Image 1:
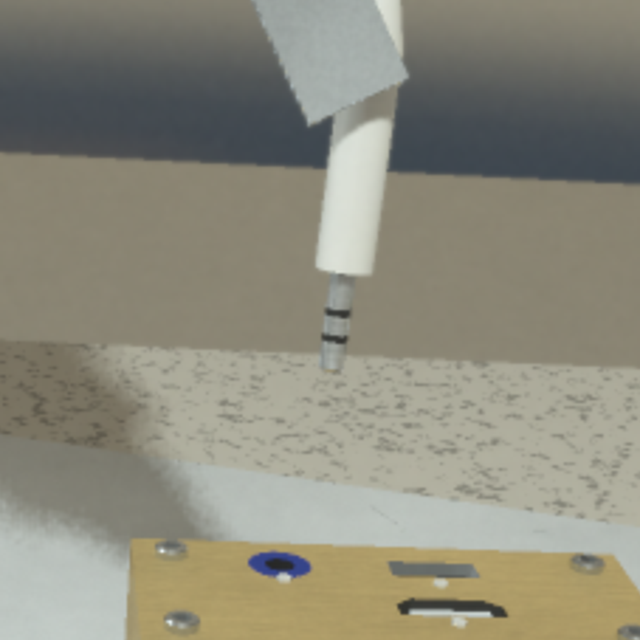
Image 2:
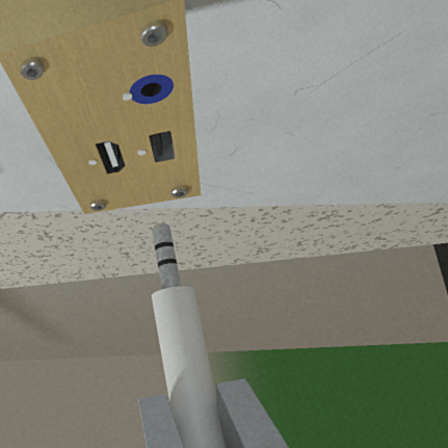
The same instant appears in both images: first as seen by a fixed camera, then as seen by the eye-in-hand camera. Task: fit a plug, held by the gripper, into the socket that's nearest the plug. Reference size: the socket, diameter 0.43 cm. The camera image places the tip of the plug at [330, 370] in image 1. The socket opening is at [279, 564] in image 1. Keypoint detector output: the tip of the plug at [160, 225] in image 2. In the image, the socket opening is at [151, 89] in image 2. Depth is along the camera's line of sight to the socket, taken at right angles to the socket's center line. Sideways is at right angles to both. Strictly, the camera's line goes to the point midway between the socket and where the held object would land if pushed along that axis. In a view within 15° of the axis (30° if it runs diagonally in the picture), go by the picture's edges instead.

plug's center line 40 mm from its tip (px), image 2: [199, 436]
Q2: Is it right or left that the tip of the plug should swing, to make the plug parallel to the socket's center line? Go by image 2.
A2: right
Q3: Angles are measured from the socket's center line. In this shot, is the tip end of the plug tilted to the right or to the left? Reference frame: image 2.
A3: It's tilted to the left.
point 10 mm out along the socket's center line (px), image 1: [285, 499]
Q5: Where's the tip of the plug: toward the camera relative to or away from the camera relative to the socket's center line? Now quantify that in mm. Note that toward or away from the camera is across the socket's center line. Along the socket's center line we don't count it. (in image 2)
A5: away, 5 mm
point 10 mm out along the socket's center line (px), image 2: [154, 129]
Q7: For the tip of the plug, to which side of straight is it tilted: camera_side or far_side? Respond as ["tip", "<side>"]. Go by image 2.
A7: ["tip", "camera_side"]
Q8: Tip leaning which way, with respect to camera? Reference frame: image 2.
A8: Toward the camera.
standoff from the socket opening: 29 mm
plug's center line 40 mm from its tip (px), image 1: [369, 73]
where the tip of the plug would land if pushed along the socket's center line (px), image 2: [149, 104]
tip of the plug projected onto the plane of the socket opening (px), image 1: [311, 568]
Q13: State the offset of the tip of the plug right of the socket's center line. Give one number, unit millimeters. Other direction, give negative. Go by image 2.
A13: -1
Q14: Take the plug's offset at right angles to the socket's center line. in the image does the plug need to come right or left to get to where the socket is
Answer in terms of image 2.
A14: right
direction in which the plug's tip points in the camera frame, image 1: [-0.11, 0.97, 0.24]
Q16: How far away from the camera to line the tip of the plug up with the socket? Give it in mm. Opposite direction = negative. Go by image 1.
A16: 0
